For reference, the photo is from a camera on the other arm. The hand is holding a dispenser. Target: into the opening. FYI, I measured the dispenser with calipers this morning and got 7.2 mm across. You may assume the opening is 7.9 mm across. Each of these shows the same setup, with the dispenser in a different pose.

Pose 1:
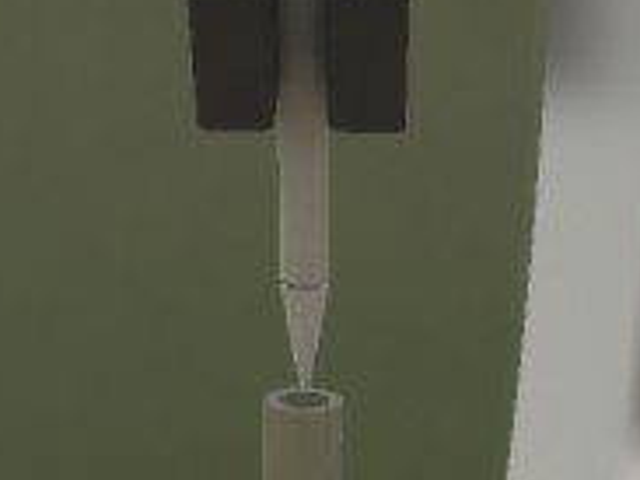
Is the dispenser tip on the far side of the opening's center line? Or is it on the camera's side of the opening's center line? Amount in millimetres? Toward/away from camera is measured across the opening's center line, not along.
2.2 mm to the far side
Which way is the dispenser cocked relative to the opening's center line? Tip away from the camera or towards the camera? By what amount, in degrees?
3° away
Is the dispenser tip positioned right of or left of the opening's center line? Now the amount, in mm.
0.1 mm right

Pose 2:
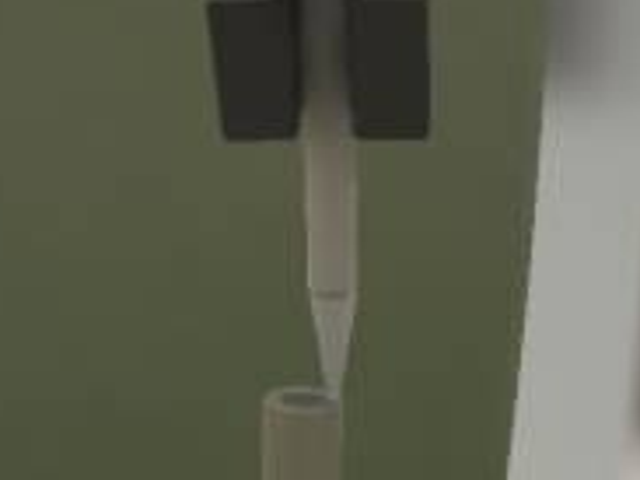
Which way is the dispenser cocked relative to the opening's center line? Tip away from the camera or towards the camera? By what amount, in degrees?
0°
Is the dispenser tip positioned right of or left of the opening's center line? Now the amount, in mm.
4.7 mm right

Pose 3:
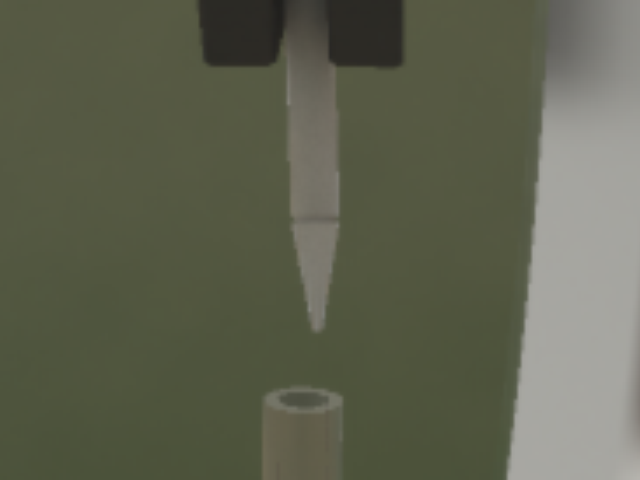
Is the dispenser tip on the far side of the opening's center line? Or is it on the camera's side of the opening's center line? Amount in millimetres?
1.1 mm to the far side
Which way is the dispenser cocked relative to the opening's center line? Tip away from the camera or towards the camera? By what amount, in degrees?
10° towards
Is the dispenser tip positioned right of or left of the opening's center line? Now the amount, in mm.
2.0 mm right

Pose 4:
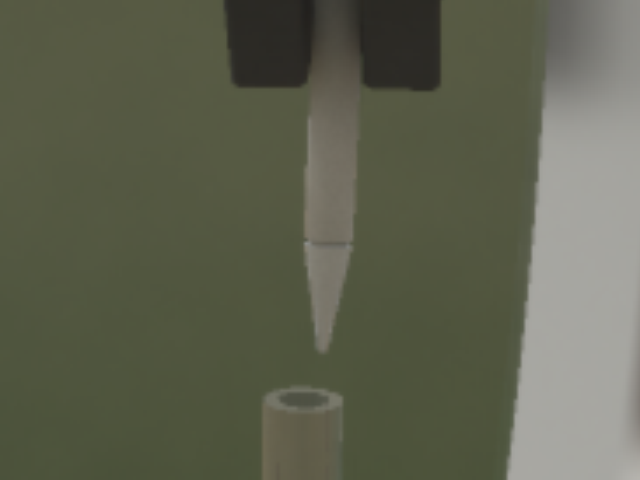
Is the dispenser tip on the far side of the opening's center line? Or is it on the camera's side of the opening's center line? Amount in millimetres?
1.8 mm to the far side
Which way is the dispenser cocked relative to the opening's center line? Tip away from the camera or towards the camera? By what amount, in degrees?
1° towards
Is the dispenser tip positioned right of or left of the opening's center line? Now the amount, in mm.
2.8 mm right

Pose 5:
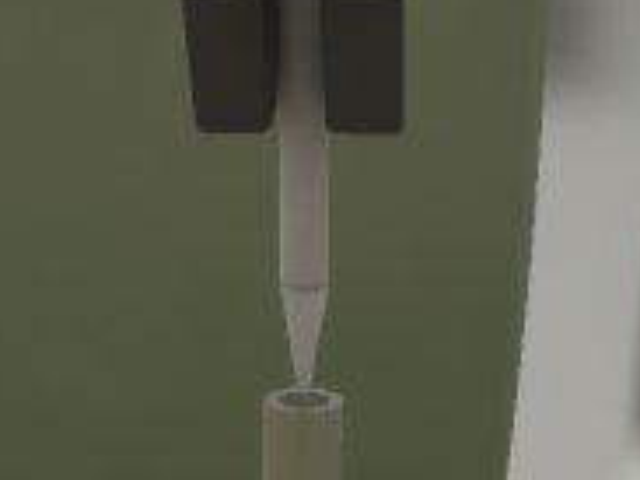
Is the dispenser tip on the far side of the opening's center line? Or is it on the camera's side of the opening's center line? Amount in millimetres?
0.0 mm
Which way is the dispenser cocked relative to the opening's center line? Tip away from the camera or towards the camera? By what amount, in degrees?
0°
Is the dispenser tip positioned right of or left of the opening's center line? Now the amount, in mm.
0.0 mm

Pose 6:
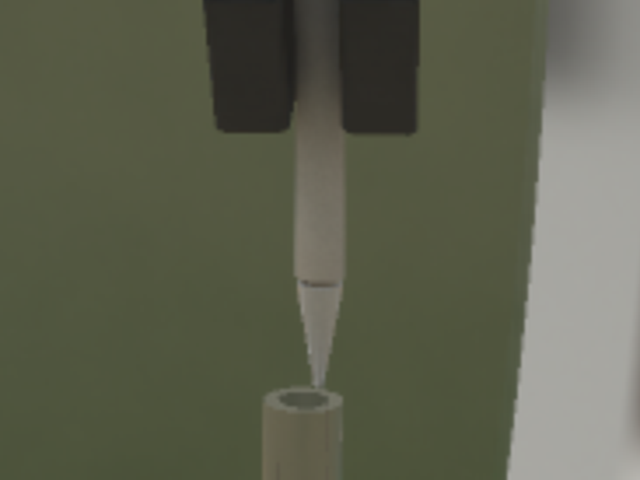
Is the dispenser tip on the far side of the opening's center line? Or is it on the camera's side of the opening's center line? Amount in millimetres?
4.7 mm to the far side
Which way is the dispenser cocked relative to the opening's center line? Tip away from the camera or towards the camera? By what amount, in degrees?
0°
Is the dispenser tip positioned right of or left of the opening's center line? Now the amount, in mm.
2.4 mm right

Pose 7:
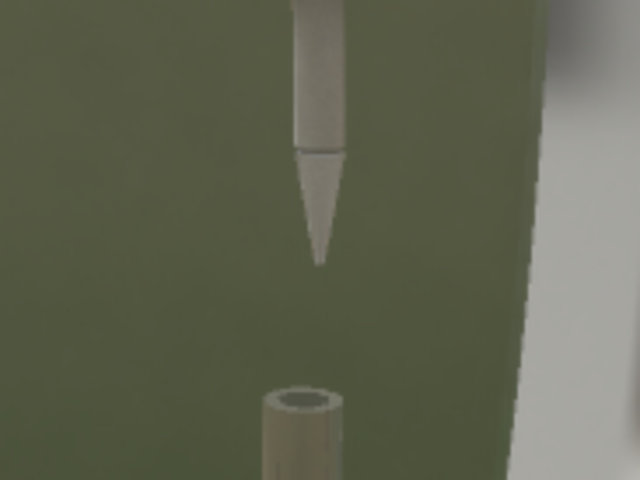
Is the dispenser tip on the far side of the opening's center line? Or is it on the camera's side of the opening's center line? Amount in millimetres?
0.2 mm to the camera's side
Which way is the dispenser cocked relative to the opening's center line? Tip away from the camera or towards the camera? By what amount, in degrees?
0°
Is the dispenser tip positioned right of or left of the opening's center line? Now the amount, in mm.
2.2 mm right

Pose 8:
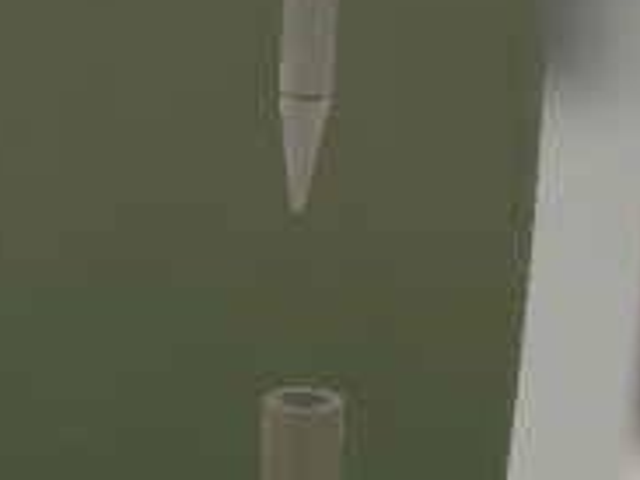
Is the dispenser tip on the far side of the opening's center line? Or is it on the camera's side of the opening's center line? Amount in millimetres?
4.0 mm to the camera's side
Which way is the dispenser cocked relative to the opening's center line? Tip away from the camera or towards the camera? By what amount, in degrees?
4° away
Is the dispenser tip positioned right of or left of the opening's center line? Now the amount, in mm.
1.0 mm left
